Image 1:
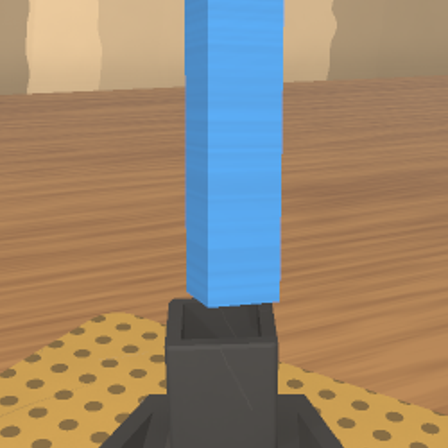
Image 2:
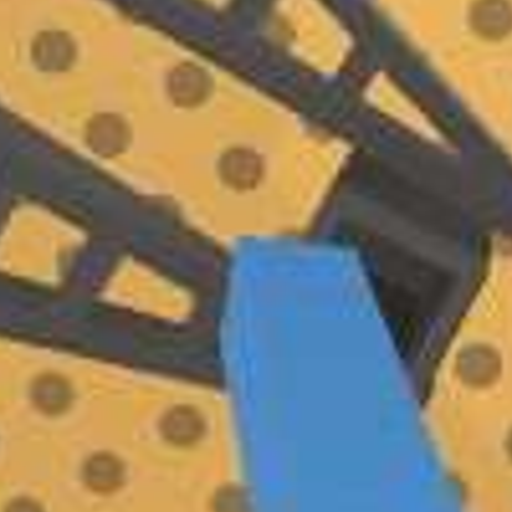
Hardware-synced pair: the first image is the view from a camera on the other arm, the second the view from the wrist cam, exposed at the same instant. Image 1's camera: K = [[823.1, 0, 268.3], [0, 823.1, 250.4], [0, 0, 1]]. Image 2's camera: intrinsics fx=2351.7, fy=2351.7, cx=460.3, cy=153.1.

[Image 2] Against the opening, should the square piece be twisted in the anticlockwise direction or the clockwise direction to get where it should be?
clockwise
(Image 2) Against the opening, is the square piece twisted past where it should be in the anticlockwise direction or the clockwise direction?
anticlockwise
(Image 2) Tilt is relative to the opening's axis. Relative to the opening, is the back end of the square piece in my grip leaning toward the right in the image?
Yes
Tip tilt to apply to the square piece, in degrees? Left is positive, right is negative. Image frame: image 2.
-11°
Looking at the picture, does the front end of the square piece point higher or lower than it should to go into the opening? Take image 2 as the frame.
higher
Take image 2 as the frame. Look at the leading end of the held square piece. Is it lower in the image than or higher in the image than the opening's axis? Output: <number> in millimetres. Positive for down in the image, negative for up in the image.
-1.5
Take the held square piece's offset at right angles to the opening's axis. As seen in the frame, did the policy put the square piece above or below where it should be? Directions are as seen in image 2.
Above
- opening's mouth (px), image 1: (220, 319)
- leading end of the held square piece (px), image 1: (231, 296)
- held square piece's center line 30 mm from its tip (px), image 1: (232, 40)
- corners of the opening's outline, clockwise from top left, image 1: (183, 303), (257, 301), (261, 336), (180, 339)
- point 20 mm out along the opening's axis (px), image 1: (217, 171)
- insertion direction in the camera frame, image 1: [0.00, 0.92, 0.39]
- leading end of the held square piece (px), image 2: (287, 297)
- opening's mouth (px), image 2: (371, 302)
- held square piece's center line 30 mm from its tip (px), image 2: (329, 444)
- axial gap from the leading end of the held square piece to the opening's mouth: 6.1 mm
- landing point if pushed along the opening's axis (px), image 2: (295, 283)
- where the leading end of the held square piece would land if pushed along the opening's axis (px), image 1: (232, 341)
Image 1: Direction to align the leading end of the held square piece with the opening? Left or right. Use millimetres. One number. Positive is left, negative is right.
1.4
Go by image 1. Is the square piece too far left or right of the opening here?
right
